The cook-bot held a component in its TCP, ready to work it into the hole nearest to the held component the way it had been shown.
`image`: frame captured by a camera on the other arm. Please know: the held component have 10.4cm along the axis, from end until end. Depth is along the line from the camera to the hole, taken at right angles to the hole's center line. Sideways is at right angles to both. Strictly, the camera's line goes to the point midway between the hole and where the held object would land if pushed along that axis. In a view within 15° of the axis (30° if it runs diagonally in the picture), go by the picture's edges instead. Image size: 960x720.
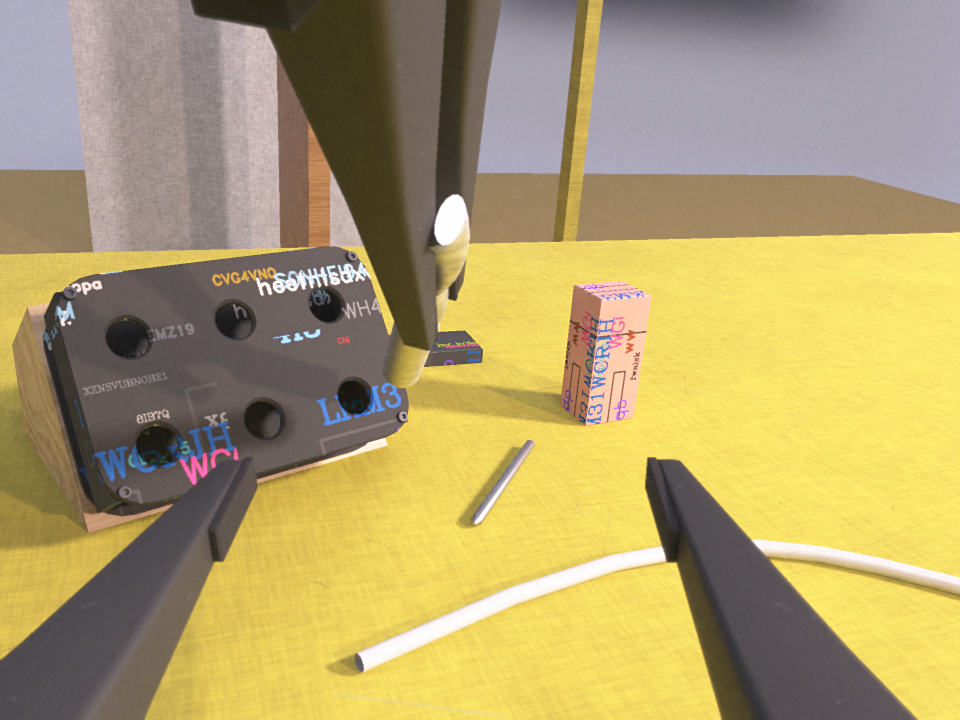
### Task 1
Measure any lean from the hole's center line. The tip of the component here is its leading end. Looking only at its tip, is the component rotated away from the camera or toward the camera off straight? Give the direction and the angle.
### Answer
Away from the camera, 19°
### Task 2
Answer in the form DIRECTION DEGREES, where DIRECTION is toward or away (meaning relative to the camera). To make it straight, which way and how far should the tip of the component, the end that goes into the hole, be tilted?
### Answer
toward 19
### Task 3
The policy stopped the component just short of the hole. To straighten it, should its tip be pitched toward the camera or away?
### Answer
Its tip should be pitched toward the camera.
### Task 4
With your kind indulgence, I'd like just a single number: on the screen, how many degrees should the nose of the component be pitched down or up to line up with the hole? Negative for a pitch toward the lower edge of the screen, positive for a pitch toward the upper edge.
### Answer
+13°
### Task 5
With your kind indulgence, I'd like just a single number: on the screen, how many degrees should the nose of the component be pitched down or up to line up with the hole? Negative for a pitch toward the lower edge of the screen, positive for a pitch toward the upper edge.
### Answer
+13°
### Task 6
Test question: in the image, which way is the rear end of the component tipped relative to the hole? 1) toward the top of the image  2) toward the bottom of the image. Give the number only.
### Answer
1
